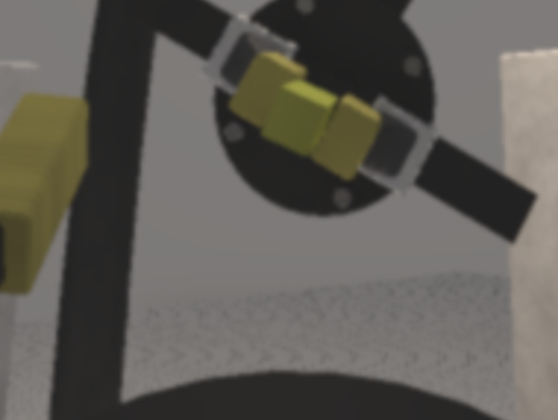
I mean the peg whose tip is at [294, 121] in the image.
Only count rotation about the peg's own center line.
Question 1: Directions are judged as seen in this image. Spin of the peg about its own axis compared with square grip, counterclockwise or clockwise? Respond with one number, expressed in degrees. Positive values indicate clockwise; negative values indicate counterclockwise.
-6
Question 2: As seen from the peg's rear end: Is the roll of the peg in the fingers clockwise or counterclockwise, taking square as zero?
Clockwise
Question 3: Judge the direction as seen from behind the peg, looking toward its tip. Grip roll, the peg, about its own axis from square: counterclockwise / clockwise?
Clockwise
